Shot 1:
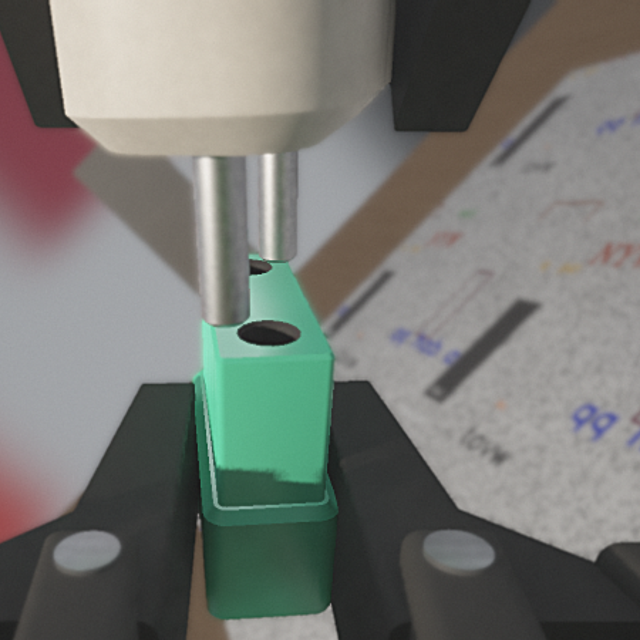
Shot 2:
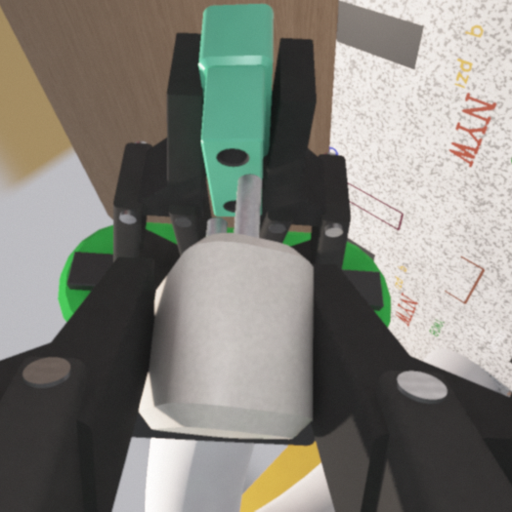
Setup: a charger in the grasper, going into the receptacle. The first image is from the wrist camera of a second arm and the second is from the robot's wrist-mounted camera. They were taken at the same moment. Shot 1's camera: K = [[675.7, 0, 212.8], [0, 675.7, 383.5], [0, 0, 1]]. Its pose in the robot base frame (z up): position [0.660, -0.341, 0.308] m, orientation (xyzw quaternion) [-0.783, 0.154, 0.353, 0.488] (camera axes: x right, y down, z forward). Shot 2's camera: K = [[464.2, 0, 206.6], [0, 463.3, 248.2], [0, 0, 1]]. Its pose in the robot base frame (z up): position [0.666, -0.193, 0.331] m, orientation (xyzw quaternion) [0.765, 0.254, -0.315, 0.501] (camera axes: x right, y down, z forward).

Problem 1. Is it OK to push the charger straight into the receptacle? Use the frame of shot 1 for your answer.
No. Turn the charger 22.6° anticlockwise, as seen from its tail end. Shift the charger 3 mm further from the camera. Then push it straight in.
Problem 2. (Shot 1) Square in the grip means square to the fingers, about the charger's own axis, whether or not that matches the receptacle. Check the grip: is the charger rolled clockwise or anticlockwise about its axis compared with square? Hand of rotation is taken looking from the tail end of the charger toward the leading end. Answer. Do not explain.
Clockwise
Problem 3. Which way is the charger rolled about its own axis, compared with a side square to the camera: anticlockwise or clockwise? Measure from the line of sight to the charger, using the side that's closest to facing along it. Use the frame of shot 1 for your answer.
Clockwise
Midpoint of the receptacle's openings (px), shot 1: [256, 296]
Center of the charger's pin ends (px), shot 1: [255, 286]
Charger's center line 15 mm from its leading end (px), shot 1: [251, 127]
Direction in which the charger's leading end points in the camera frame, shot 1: [0.05, 0.89, 0.45]
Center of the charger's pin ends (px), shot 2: [232, 201]
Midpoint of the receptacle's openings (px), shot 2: [235, 184]
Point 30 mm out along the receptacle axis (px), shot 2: [228, 334]
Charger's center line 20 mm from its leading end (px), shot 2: [224, 295]
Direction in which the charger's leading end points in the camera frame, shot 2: [0.09, -0.91, 0.40]
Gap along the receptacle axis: 2 mm
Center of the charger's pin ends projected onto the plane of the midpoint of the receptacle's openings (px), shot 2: [232, 192]
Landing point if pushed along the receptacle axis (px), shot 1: [254, 306]
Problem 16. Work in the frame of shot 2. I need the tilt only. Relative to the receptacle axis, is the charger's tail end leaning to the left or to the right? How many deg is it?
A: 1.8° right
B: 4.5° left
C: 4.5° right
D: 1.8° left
D
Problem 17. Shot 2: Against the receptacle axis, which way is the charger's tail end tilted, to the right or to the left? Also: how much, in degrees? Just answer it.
1.8° left
